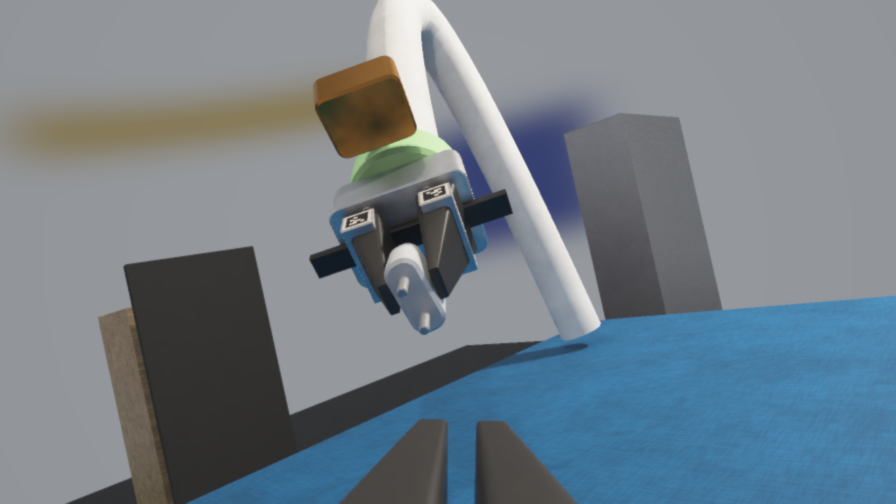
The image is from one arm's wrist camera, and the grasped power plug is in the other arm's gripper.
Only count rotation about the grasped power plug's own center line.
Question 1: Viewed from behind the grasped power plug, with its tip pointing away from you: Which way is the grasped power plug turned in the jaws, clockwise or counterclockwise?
clockwise

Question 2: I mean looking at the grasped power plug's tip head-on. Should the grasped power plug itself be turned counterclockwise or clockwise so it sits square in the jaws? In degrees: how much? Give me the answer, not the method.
clockwise, 9°

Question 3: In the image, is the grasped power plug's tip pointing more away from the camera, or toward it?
toward

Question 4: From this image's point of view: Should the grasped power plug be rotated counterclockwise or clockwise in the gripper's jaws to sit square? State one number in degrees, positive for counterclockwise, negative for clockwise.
-9
